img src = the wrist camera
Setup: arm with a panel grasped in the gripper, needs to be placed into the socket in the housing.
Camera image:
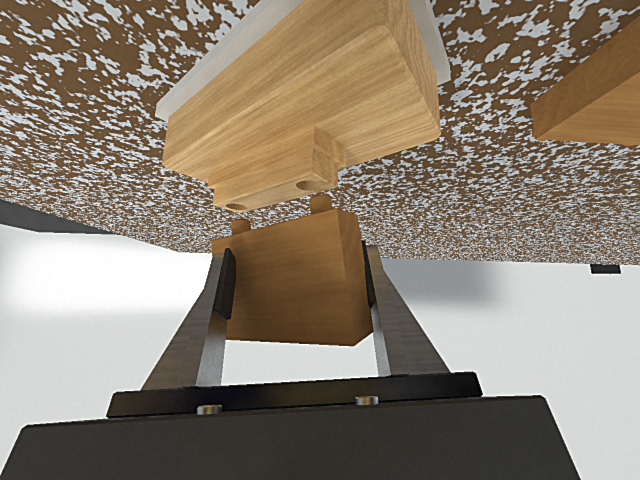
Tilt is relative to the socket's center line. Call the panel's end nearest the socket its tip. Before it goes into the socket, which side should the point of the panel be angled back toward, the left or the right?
It should be angled back toward the right.
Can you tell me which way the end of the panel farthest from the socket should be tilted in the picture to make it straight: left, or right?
Left
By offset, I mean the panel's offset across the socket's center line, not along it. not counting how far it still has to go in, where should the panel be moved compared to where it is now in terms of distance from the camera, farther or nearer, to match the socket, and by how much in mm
nearer, 2 mm
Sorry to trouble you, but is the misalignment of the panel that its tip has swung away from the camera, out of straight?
No
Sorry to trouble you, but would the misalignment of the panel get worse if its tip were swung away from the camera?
No
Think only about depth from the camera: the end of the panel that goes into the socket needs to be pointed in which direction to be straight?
Away from the camera
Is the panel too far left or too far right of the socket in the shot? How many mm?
Right, 3 mm
